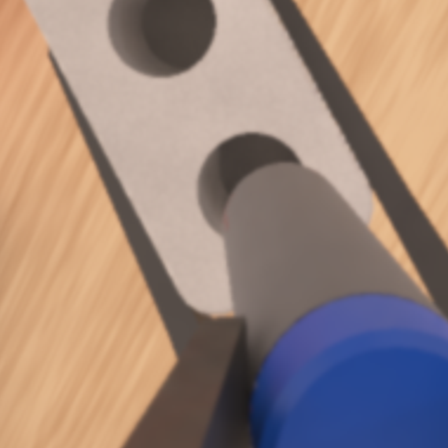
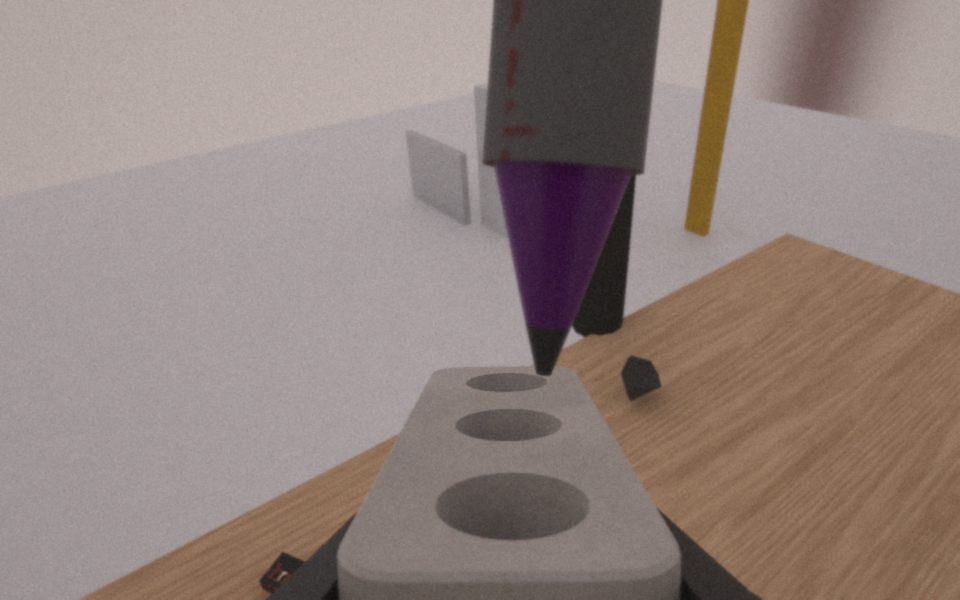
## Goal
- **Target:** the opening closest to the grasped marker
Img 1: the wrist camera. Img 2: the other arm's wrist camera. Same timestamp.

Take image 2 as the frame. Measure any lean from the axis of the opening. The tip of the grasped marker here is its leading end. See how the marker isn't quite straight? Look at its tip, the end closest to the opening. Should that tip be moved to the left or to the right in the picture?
Right

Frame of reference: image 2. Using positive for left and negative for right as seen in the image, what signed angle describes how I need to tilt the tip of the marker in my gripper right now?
-6°

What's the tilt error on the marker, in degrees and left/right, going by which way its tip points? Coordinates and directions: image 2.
6° left

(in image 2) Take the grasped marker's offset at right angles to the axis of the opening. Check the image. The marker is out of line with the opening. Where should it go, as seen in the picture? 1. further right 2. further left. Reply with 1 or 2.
2

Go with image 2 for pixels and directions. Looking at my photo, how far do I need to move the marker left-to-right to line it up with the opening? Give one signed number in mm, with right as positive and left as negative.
-4.2 mm

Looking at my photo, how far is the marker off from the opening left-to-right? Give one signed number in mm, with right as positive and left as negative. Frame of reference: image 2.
+4.2 mm

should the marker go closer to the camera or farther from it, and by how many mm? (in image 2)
farther from the camera, 2.7 mm

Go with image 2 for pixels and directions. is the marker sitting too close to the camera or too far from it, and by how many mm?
too close to the camera, 2.7 mm

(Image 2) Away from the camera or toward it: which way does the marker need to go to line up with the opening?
away

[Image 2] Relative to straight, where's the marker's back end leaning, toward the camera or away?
It's leaning toward the camera.

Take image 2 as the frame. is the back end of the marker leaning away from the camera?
no

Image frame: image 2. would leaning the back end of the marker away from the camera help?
yes
